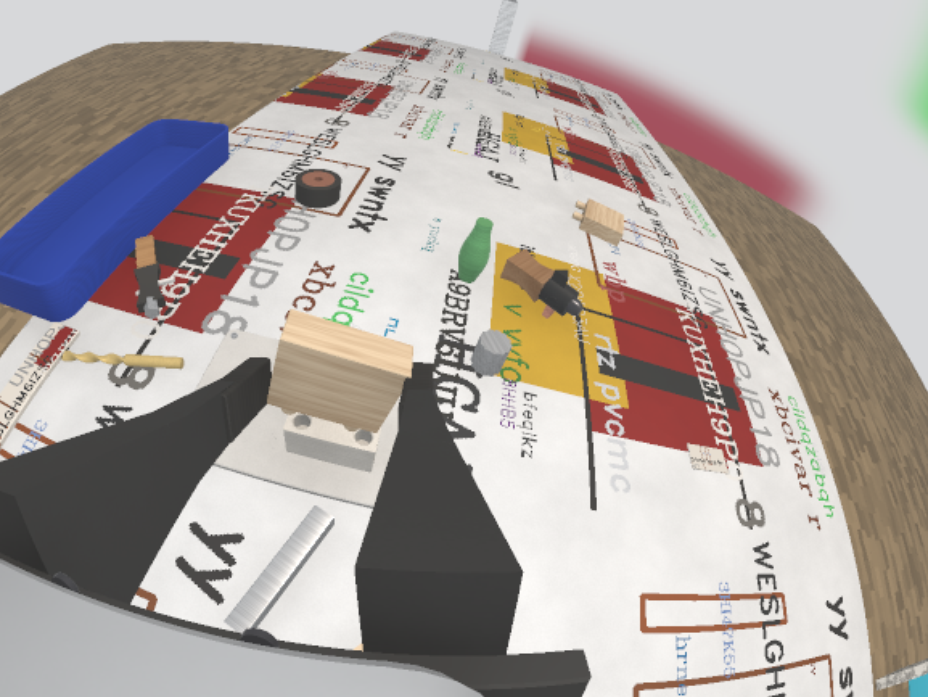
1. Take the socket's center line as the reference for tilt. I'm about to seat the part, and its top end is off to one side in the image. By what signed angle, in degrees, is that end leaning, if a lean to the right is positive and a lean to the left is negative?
11°

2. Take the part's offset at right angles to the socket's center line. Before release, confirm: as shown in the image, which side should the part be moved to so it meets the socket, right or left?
Right

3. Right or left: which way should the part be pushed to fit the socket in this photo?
It should be pushed to the right.

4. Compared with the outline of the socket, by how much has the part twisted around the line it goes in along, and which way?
Anticlockwise, 6°.

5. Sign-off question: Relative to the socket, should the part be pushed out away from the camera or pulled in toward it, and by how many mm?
In toward the camera, 3.2 mm
